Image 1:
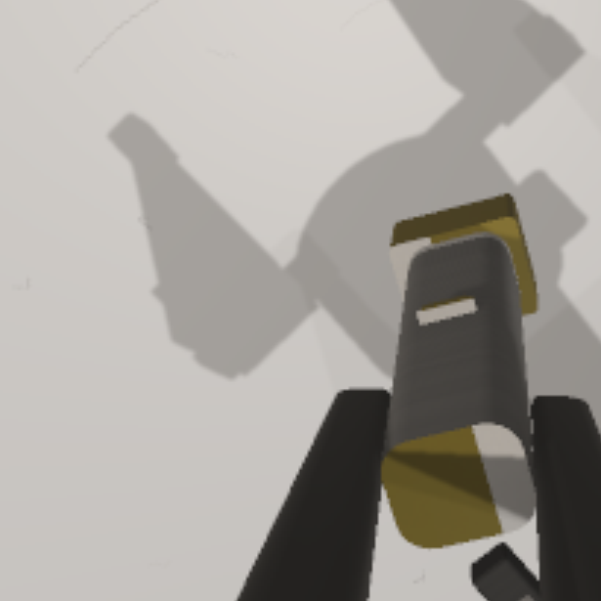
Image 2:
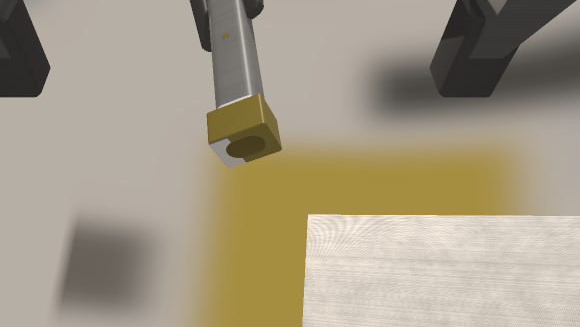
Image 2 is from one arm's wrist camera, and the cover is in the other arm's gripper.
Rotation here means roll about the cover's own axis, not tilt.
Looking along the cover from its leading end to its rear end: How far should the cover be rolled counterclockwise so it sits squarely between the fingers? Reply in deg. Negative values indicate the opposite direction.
+17
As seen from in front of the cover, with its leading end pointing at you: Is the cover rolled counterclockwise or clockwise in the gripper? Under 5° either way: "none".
Clockwise
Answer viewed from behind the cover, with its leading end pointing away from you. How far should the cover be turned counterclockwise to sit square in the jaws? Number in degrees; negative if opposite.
-17
